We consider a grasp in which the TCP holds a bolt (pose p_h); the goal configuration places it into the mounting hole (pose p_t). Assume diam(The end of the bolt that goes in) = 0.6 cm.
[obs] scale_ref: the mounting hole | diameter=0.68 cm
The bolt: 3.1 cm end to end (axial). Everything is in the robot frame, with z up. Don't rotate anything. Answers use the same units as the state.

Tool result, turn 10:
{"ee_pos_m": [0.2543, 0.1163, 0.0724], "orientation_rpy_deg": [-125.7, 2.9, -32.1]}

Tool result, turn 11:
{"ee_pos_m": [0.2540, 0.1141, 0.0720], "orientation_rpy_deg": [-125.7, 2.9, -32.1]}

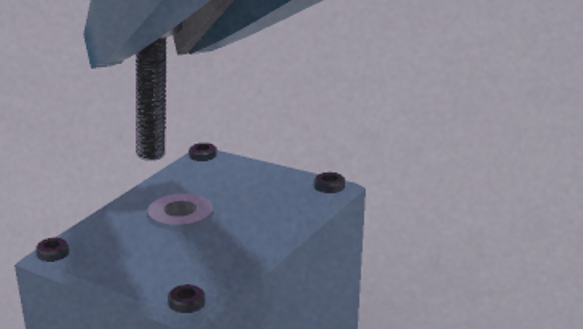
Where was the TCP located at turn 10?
[0.2543, 0.1163, 0.0724]
